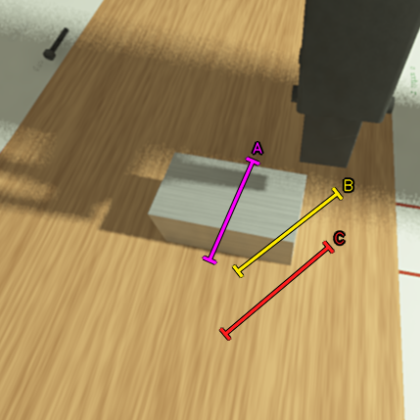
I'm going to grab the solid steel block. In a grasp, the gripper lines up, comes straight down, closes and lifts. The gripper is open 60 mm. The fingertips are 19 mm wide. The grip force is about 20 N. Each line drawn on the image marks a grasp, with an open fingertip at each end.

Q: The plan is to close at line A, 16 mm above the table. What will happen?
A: It's held firmly, and lifts cleanly.
